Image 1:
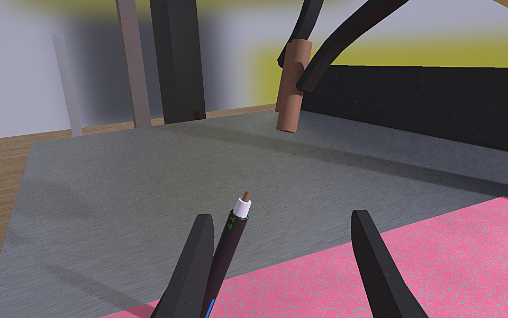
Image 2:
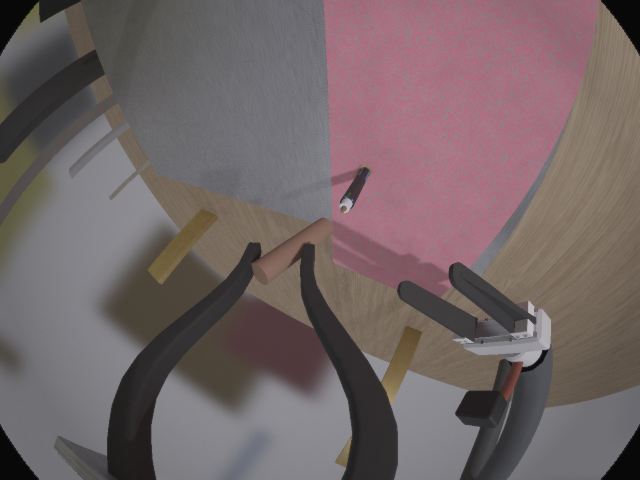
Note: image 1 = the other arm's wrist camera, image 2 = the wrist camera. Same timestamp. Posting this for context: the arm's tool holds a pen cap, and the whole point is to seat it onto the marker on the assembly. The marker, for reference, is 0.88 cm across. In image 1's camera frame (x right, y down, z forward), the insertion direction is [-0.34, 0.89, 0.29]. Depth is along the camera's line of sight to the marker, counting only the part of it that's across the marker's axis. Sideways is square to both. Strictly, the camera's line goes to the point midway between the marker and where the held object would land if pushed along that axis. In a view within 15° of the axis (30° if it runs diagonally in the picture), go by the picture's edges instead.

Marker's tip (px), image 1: (248,191)
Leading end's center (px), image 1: (285,131)
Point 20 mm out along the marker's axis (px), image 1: (260,160)
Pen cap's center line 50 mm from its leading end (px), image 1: (302,43)
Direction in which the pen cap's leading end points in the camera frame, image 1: [-0.18, 0.98, 0.04]
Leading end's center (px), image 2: (325,226)
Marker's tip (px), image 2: (342,211)
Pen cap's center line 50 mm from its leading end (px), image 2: (259,273)
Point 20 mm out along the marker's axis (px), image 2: (335,224)
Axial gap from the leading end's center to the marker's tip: 40.0 mm
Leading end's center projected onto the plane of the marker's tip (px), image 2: (342,200)
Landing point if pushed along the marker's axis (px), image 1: (261,192)

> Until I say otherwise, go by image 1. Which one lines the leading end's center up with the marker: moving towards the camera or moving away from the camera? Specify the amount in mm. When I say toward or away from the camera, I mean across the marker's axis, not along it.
Towards, 5.9 mm

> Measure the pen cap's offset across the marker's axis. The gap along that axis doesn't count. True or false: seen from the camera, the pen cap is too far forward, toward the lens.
False

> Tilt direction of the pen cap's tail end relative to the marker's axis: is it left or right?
Left

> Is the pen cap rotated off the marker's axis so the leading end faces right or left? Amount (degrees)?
Right, 11°

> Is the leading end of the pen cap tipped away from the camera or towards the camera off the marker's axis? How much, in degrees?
Towards, 14°
